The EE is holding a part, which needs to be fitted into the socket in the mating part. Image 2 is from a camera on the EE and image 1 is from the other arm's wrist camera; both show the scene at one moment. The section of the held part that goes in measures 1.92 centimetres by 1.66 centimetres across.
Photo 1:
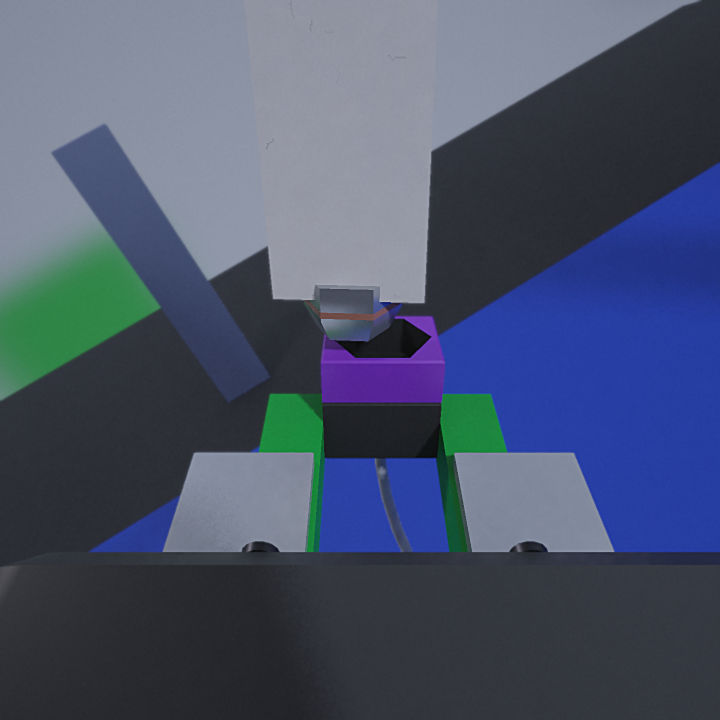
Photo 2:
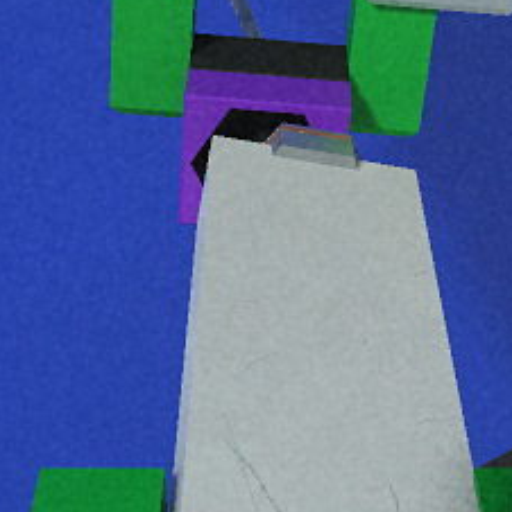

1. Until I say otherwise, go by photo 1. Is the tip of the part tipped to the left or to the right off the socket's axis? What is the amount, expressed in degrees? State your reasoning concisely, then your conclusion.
Tip at (352,326)
50 mm back along its center line: (346,35)
If it were straight, that would be at (350,35)
The difference has a component of 4.6 px to the left
At about 6.45 px/mm, that's 4.6 / 6.45 = 0.7 mm
Its back end leans asin(0.7 / 50) = 1° that way, so its tip points to the right
Answer: right, 1°
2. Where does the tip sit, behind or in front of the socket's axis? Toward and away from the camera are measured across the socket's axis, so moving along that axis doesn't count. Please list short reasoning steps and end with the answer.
Photo 1: tip at (352,326), socket at (381,336)
Photo 2: tip at (303,167), socket at (262,168)
Let g be the gap along the axis, d the offset away from photo 1's camera, and s the offset to the right in photo 1
s ≈ -5.8 mm
In photo 1 it looks 2.0 mm out along the axis: 0.89 g + 0.45 d + 0.01 s = 2.0
In photo 2 it looks -0.4 mm out along the axis: 0.46 g + 0.89 d - 0.05 s = -0.4
Solving: g = 3.7 mm, d = -2.7 mm
Answer: in front
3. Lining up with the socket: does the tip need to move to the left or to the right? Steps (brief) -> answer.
Tip at (352,326), socket at (381,336)
Gap along the axis ≈ 3.6 mm
Pushed straight in, it lands at (352,342)
Its miss has a component of 28.2 px to the left
Scale that way ≈ 4.91 px/mm
Offset = 28.2 / 4.91 = 5.7 mm
Answer: right
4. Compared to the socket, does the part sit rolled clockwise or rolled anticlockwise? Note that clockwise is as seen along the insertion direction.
clockwise
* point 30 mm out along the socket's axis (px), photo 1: (384,187)
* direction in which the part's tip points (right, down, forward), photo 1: [0.01, 0.87, 0.49]
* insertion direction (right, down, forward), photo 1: [0.00, 0.87, 0.49]
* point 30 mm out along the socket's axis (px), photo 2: (257,278)
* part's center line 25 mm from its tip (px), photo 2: (307,259)
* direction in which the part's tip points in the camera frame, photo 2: [0.01, -0.60, 0.80]
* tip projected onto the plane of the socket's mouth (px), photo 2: (303,155)
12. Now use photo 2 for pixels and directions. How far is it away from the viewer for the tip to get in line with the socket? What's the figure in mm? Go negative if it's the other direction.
2.2
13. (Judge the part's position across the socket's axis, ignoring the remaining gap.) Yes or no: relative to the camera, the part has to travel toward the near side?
No
